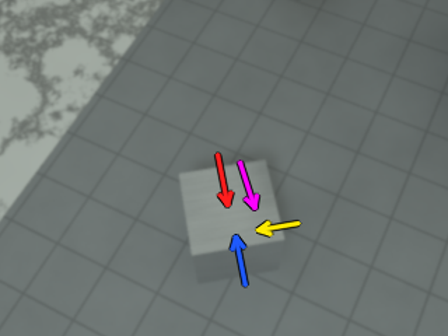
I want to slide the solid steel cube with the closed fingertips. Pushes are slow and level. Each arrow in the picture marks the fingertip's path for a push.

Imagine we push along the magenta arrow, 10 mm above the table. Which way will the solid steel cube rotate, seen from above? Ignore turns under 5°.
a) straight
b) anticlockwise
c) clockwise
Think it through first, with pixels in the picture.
The push goes from [240, 162] to [254, 207].
In the picture, it goes mostly down.
The center of mass is at [230, 223]. Projected to the push's height, it's at [231, 234].
The push's line passes right of the center of mass.
Pushing down, right of the center of mass, turns it clockwise.
Answer: c
